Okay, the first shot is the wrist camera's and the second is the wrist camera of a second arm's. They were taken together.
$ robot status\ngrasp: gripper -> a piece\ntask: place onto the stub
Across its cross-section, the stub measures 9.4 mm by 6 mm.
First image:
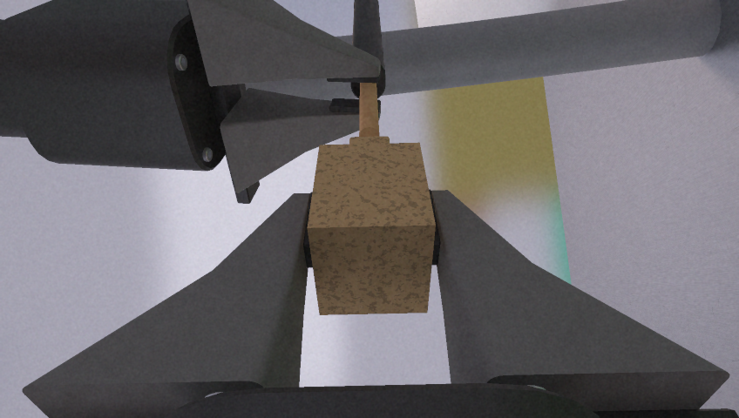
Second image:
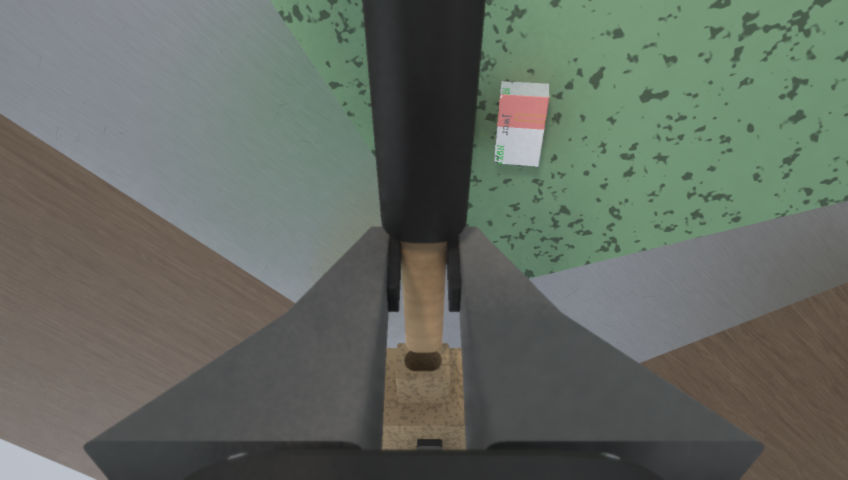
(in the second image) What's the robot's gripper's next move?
It's lined up and straight, so guide it straight on.

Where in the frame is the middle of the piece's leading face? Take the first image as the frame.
(369, 158)

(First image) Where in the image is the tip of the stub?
(369, 141)

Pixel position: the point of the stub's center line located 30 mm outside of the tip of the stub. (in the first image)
(370, 202)

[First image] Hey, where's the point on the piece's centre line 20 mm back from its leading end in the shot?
(370, 201)

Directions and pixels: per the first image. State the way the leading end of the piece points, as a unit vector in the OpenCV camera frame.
[-0.01, -0.62, 0.78]

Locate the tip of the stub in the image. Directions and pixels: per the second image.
(424, 342)

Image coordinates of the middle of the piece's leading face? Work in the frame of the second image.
(423, 360)

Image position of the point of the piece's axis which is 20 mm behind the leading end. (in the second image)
(423, 394)

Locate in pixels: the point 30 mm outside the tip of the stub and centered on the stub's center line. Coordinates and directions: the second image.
(424, 395)

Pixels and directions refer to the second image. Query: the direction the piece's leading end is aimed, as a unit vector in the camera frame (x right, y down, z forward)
[0.00, -0.68, -0.74]

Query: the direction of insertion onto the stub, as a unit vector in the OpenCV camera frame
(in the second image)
[0.00, -0.68, -0.74]

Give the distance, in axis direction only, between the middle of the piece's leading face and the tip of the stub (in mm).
9.1 mm

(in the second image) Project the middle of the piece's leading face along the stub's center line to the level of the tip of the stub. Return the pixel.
(423, 342)

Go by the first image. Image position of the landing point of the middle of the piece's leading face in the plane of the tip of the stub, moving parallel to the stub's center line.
(369, 141)
